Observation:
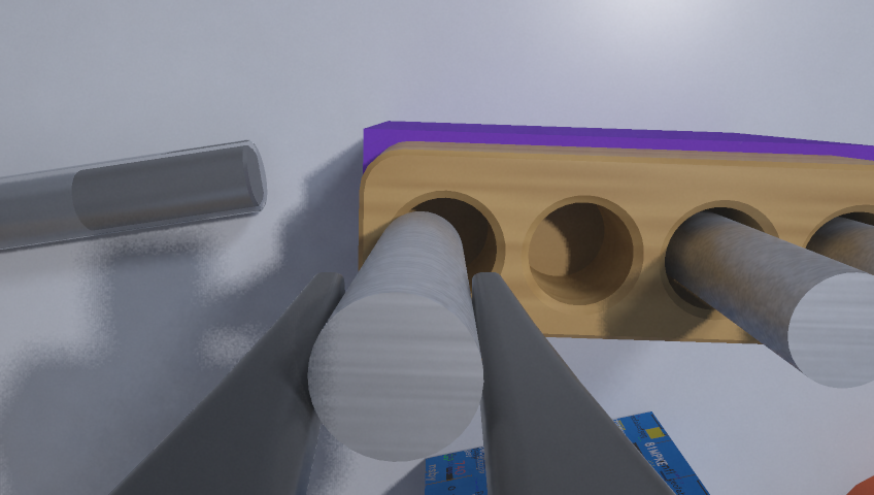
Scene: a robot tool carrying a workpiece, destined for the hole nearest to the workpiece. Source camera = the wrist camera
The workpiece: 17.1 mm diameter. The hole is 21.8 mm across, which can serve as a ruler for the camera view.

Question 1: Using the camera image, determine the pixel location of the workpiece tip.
[420, 253]
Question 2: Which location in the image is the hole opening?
[444, 251]
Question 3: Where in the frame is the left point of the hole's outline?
[391, 251]
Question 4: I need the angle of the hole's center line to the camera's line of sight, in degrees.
12
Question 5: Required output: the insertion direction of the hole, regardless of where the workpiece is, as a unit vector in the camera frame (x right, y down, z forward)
[0.00, -0.18, 0.98]
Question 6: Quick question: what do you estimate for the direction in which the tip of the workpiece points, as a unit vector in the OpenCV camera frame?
[0.01, -0.14, 0.99]
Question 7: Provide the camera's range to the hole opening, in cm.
14.7 cm
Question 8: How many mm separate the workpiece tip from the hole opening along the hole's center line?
Hard to tell when looking along the axis: roughly 0 to 11 mm. A look from the side would settle it.
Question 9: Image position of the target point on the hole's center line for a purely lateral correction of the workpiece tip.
[444, 255]
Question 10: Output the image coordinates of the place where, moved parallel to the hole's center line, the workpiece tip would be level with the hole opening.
[420, 250]
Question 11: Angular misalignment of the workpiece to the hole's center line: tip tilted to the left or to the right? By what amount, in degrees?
1° right
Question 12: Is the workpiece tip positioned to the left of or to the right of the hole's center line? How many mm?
4.8 mm left
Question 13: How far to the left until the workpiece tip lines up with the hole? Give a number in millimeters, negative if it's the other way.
-4.8
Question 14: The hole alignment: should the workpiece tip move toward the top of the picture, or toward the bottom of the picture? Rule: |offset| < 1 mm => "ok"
ok
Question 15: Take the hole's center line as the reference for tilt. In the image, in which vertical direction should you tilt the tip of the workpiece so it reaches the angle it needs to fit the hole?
Up
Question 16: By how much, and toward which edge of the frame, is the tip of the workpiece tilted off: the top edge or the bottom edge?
2° toward the bottom edge
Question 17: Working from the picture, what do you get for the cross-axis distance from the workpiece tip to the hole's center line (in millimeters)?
4.8
